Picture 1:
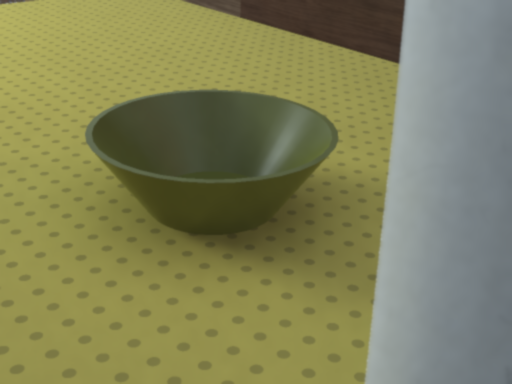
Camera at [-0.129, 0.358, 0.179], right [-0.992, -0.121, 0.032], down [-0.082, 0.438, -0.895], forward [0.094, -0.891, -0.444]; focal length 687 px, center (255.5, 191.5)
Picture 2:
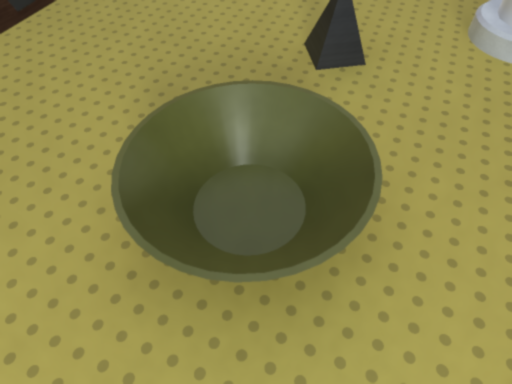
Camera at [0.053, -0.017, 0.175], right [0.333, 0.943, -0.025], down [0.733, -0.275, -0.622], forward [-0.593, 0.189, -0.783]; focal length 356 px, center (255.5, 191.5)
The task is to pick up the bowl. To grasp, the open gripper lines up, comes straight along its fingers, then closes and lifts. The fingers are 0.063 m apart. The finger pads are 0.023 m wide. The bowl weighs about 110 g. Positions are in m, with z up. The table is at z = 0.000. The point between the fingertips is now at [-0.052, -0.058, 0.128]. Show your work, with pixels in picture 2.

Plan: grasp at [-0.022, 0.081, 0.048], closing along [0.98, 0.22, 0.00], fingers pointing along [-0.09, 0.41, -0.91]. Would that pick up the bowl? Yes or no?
Open fingertips: [362, 146] and [469, 237]
Their height above the table: 0.048 m
Way in: clear.
The fingers overlap it by 0.002 m from their tips.
They only catch its edge, so the first finger pushes it aside.
Answer: No
